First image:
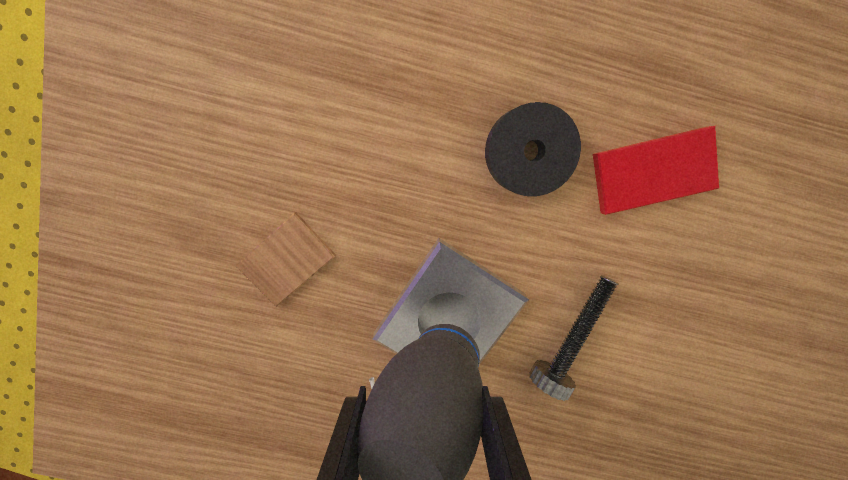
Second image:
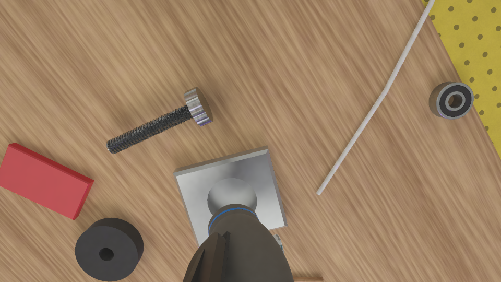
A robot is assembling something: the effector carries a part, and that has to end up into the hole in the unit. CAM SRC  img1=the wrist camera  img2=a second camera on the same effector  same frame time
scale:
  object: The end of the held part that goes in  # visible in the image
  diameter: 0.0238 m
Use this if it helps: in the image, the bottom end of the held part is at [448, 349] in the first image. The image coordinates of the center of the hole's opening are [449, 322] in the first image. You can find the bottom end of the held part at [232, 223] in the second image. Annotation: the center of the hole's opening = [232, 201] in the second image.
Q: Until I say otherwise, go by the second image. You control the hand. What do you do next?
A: Tilt the part's back end 14° to the left and 6° nearer to the camera, pivoting on its tip. Move the part 1.6 mm to the left. Then guide it straight in.
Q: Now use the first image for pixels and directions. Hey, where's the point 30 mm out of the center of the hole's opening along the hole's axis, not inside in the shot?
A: [454, 359]
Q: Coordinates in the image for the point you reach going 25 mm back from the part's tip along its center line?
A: [432, 393]
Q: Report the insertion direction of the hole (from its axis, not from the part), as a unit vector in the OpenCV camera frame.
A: [0.00, -0.23, 0.97]
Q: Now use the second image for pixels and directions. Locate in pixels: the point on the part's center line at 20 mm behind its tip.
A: [241, 252]
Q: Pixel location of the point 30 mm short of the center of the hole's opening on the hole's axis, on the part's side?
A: [228, 230]
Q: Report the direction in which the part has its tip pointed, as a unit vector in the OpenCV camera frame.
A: [-0.23, -0.35, 0.91]
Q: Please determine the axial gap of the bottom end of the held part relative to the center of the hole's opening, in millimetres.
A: 22.3
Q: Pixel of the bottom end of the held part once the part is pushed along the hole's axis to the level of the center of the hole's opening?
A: [235, 202]
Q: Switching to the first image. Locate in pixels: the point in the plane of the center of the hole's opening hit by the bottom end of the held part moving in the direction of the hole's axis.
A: [445, 323]
